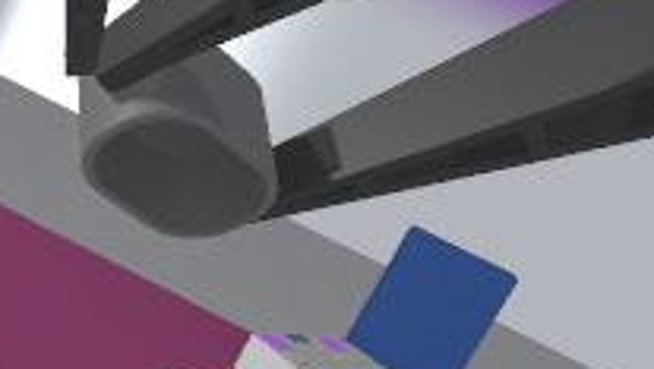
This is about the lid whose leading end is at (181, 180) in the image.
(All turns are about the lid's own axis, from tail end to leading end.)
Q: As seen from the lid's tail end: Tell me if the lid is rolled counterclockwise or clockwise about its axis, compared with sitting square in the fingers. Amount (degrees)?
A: 8° clockwise

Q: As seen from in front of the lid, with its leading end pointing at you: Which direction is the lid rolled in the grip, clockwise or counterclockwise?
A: Counterclockwise

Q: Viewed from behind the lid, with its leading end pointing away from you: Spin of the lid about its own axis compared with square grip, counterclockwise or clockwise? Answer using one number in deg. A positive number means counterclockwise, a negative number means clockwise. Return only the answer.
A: -8
